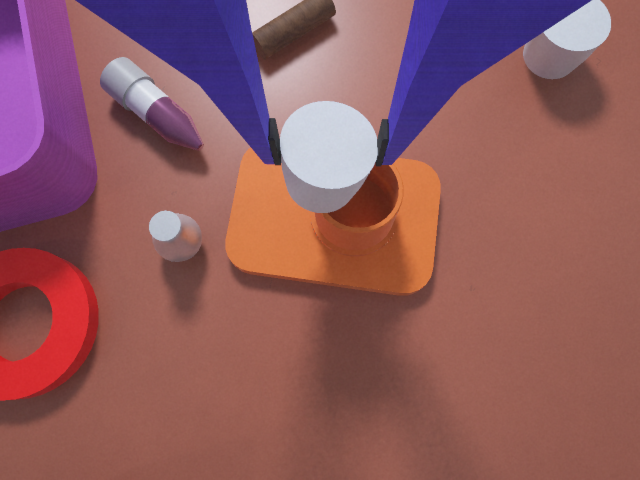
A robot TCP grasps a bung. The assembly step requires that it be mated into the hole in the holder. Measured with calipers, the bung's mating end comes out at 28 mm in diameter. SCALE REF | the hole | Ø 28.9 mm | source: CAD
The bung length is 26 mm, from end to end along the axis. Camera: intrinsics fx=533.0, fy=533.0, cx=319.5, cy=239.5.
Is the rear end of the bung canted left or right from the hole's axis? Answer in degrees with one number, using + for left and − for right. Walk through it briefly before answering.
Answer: Bottom at (320, 180)
20 mm back along its center line: (327, 152)
If it were straight, that would be at (320, 157)
The difference has a component of 6.7 px right
At about 3.24 px/mm, that's 6.7 / 3.24 = 2.1 mm
Its rear end leans asin(2.1 / 20) = 6° that way, so its bottom points left
=> -6
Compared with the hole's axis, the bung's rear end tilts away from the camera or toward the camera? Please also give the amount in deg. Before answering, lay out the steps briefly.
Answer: Bottom at (320, 180)
20 mm back along its center line: (327, 152)
If it were straight, that would be at (320, 157)
The difference has a component of 5.5 px away from the camera
At about 3.01 px/mm, that's 5.5 / 3.01 = 1.8 mm
Its rear end leans asin(1.8 / 20) = 5° that way, so its bottom points toward the camera
=> 5° away
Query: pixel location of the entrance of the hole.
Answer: (358, 189)
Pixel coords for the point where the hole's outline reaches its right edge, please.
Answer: (398, 192)
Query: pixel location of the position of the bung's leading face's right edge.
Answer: (355, 184)
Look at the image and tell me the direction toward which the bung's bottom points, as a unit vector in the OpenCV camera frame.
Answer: [-0.10, 0.33, 0.94]
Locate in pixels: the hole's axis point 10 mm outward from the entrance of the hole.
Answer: (360, 179)
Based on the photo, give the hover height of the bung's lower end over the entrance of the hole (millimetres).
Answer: 8.6
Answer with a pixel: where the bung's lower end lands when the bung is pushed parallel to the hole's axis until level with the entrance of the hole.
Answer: (320, 189)
